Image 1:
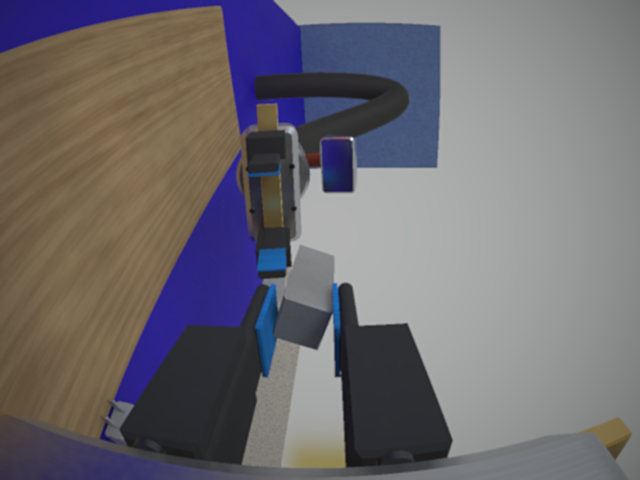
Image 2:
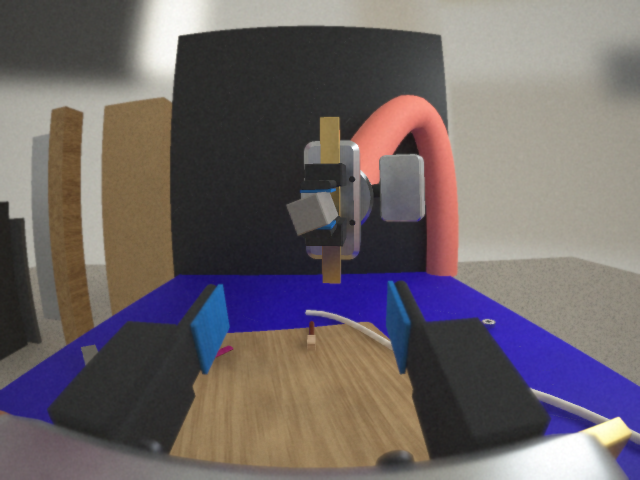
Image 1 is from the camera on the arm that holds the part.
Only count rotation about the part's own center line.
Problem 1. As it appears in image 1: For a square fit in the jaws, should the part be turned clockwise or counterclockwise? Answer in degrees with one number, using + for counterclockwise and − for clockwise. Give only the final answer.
20
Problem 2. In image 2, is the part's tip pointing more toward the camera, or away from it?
Toward
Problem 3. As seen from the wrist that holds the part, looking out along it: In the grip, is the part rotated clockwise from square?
Yes
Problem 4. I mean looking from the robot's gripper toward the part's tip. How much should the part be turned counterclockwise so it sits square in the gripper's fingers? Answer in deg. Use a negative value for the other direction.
20
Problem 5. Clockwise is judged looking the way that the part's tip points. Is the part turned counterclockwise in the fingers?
No
